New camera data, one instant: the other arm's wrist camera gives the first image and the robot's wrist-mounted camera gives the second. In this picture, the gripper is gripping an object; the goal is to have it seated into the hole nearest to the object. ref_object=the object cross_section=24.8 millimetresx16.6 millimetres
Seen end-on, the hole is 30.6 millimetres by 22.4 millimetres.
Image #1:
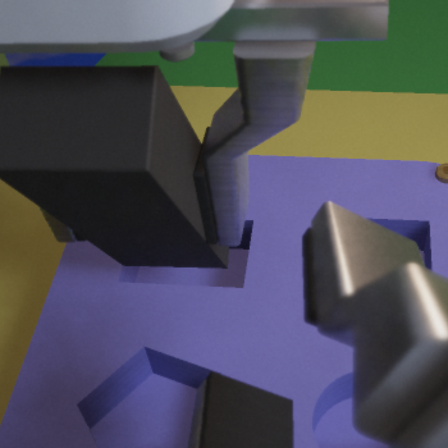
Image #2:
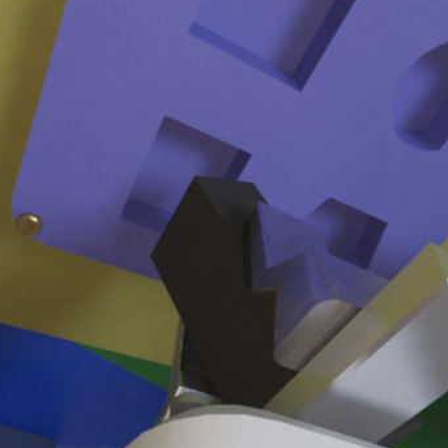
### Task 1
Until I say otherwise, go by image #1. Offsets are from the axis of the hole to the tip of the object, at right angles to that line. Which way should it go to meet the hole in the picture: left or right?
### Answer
Right
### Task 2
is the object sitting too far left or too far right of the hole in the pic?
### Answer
too far left
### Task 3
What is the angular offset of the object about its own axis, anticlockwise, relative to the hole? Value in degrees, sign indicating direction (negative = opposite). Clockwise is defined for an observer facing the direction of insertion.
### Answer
0.0
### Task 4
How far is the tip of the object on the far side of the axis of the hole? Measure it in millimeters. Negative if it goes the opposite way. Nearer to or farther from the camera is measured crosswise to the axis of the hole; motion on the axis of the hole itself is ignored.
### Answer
-4.1
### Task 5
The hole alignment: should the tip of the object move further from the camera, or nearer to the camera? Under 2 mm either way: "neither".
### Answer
Further
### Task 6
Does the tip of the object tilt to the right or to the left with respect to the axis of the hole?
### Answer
Right
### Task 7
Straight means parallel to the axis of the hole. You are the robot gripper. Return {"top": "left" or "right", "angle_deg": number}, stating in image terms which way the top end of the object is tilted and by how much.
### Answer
{"top": "left", "angle_deg": 10.7}
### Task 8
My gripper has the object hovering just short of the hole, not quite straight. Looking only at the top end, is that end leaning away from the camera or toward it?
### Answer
Toward the camera.
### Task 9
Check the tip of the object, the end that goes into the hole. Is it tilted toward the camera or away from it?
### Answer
Away from it
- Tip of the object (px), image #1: (178, 232)
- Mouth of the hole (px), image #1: (188, 250)
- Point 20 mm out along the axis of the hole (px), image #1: (176, 191)
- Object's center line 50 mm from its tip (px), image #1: (101, 148)
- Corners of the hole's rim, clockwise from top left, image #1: (137, 215), (253, 220), (243, 288), (118, 282)
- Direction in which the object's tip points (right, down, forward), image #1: [0.10, 0.18, 0.98]
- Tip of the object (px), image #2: (200, 218)
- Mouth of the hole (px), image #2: (183, 187)
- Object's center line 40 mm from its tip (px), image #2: (285, 362)
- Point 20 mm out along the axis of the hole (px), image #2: (182, 235)
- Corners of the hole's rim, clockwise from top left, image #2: (164, 114), (252, 154), (198, 246), (118, 218)
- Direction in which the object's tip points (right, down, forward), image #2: [-0.46, -0.74, 0.49]
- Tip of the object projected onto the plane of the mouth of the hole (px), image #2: (199, 193)
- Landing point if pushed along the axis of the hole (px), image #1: (184, 263)
